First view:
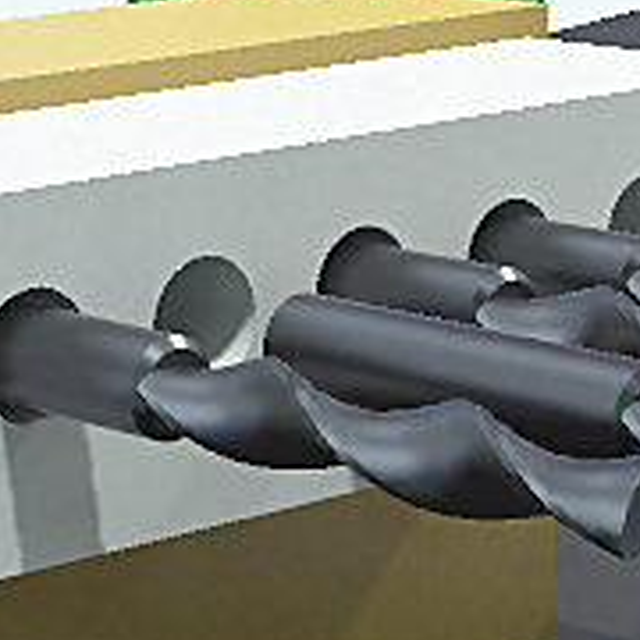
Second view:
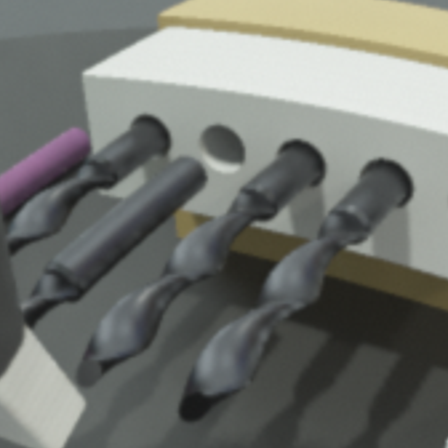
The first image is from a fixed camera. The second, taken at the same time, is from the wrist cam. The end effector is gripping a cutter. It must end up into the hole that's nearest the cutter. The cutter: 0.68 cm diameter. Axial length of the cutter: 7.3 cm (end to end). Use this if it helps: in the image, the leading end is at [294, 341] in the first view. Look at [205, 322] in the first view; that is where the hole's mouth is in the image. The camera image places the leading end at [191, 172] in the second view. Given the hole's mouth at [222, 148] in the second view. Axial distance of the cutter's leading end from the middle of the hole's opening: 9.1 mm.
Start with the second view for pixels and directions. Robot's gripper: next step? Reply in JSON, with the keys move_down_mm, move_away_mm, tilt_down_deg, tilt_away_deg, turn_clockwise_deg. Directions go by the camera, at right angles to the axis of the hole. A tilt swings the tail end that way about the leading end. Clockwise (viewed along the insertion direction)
{"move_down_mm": 0.0, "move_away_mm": 0.0, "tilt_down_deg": 0, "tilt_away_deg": 0, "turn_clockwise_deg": 0}
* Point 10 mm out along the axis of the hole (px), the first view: [303, 343]
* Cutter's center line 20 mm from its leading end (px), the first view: [508, 388]
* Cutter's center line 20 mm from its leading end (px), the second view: [115, 235]
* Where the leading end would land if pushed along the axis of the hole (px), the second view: [222, 148]
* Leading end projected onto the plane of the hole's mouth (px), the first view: [205, 322]
